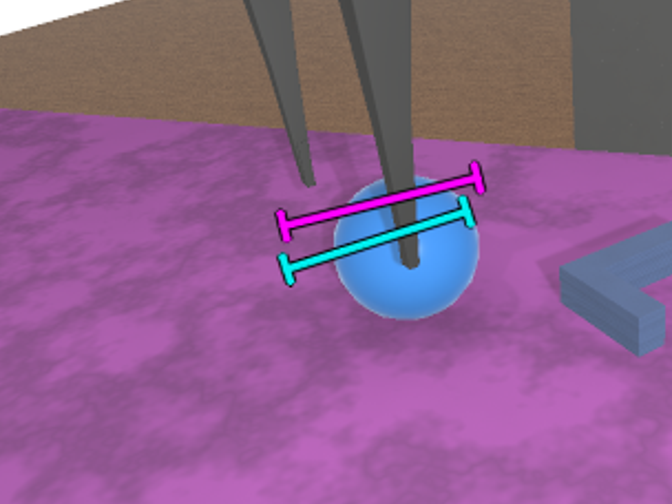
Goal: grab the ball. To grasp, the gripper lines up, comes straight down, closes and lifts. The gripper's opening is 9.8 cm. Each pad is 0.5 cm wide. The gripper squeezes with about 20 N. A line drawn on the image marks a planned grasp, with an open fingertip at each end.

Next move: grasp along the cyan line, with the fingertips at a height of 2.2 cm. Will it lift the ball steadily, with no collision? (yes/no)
no
